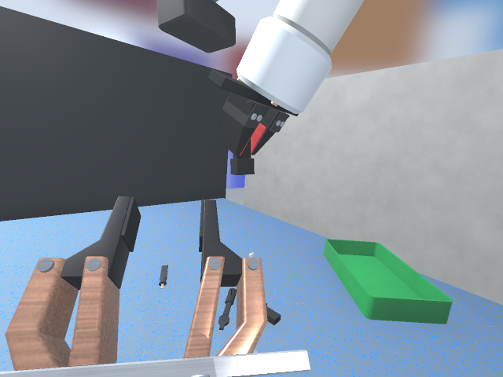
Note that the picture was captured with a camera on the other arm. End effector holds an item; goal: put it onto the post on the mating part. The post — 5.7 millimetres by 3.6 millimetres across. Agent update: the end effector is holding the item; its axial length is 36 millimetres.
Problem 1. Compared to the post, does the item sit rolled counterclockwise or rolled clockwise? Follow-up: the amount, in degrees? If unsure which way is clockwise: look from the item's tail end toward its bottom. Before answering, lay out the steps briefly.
Across its bottom, its midline runs from (233, 174) to (251, 173)
Matched to the post, that would run from (237, 175) to (247, 173)
So it's rolled about 32° clockwise
Answer: 32 degrees clockwise

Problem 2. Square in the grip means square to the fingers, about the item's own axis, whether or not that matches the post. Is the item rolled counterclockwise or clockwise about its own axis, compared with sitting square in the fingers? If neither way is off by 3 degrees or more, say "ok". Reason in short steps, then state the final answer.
Across its bottom, its midline runs from (233, 174) to (251, 173)
Square in the fingers, that would run from (237, 175) to (247, 173)
So it's rolled about 32° clockwise
Answer: clockwise

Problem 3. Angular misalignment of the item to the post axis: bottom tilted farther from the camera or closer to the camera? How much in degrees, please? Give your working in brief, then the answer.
If it were straight, the item would be seen about 83° from end-on
It's seen about 86° from end-on
Its tail end leans 86 - 83 = 3° farther from the camera, so its bottom points closer to the camera
Answer: 3 degrees closer

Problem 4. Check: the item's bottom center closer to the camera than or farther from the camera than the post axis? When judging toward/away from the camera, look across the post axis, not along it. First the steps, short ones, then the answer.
Bottom at (242, 174), post at (251, 253)
Gap along the axis ≈ 67.2 mm
Pushed straight on, it lands at (237, 248)
Its miss has a component of 3.7 px farther from the camera
Scale that way ≈ 0.49 px/mm
Offset = 3.7 / 0.49 = 7.6 mm
Answer: farther

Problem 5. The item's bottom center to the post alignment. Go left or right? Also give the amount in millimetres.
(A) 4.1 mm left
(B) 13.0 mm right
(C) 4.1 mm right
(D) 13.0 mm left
B

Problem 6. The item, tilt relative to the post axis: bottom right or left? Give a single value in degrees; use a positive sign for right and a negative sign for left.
+6

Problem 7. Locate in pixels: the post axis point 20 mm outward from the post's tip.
(253, 231)

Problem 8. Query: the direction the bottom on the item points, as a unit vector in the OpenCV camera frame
[0.02, 0.99, 0.15]
